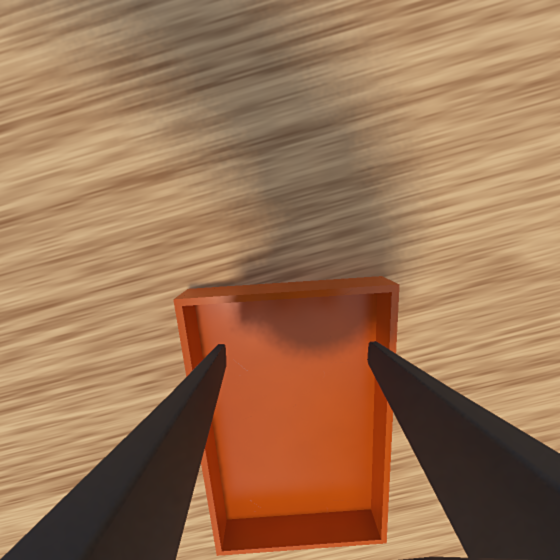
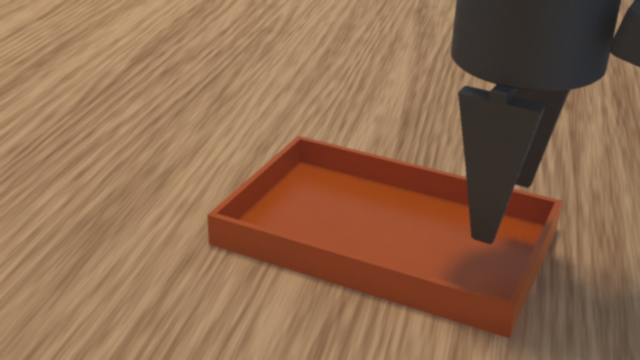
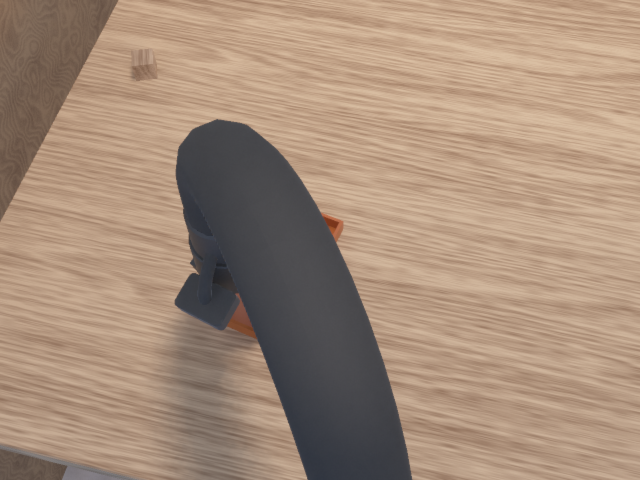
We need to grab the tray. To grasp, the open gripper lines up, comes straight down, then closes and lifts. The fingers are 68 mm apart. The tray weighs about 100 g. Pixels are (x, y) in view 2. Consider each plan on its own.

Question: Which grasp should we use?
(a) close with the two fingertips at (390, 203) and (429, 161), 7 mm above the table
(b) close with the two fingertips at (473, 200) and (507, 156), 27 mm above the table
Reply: (a)
